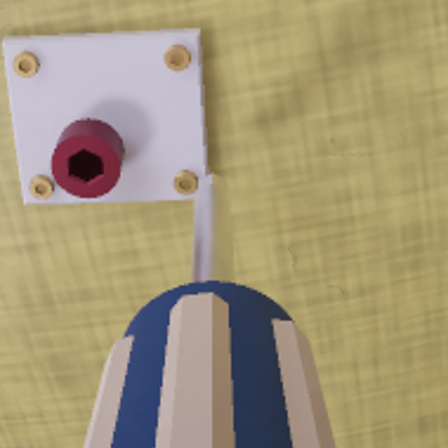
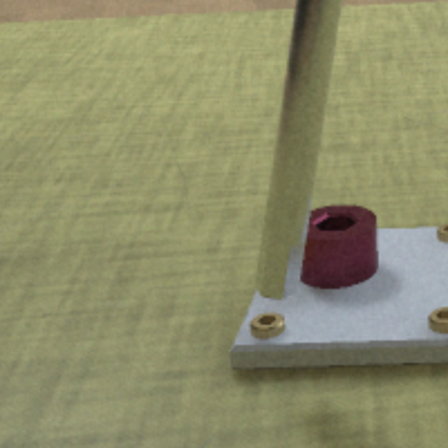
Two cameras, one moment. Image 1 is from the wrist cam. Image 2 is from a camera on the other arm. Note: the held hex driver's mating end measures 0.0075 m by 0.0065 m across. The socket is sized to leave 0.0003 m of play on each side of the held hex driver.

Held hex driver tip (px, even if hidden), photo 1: (212,188)
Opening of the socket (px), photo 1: (85,167)
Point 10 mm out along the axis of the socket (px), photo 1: (80,186)
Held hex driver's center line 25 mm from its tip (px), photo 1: (212,222)
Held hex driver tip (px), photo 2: (275,290)
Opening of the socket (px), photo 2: (335,221)
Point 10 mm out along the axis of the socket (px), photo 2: (333,173)
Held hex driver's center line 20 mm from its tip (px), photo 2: (292,181)
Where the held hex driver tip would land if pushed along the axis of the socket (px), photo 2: (276,294)
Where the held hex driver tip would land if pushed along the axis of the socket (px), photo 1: (212,186)

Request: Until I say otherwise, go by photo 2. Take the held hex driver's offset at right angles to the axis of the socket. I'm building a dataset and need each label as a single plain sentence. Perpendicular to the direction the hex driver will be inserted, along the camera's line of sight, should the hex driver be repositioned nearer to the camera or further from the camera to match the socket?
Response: It should be repositioned further from the camera.

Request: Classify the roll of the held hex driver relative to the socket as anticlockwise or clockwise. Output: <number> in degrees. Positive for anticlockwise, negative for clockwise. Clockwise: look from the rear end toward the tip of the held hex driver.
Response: -3

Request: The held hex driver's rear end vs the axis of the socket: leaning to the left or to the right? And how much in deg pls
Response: Right, 11 deg

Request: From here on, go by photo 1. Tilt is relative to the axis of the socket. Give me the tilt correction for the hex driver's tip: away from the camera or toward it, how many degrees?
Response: Toward the camera, 10°

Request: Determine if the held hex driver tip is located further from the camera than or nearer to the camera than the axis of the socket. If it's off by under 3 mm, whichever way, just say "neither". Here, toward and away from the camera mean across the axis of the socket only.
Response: neither
